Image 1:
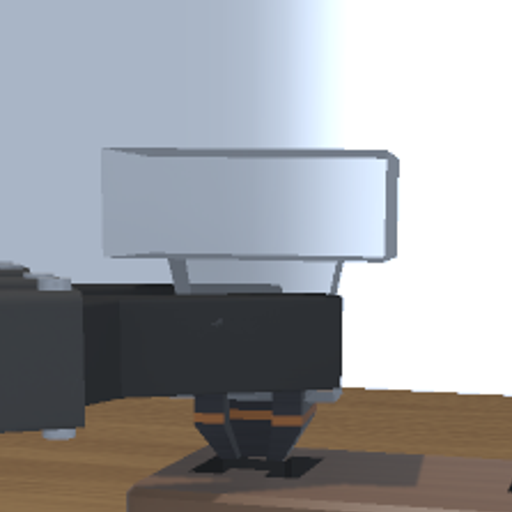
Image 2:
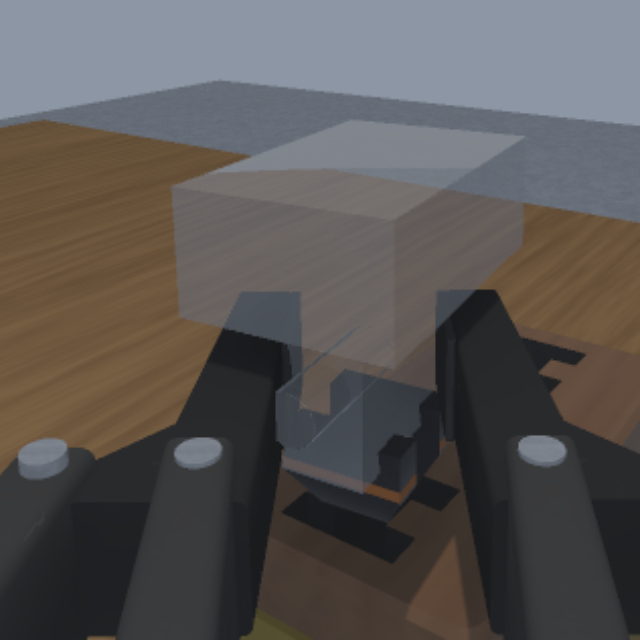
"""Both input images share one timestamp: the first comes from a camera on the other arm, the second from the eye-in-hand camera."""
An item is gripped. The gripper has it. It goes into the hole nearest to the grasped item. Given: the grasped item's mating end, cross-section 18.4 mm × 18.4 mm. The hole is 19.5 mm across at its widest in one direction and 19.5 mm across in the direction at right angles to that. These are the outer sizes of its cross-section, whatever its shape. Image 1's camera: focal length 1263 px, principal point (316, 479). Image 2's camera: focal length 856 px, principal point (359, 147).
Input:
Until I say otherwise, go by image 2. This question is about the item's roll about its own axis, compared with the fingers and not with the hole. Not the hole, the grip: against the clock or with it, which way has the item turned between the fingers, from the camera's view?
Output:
with
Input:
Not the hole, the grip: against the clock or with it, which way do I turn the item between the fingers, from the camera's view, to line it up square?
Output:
against
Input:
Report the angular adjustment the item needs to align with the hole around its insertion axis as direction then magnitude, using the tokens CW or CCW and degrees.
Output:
CW 6
